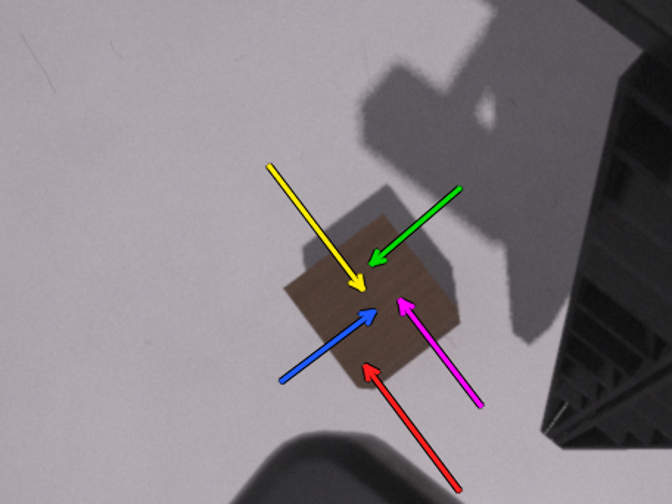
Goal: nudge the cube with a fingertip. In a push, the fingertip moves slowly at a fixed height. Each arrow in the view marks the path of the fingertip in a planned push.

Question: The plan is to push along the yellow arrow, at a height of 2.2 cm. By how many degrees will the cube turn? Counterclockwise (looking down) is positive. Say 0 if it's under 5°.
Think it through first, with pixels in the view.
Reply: The push goes from (269, 166) to (362, 288).
In the view, it goes mostly down.
The center of mass is at (378, 307).
The push's line passes through the center of mass.
Pushing down, through the center of mass, slides it with almost no turn.
Answer: 0
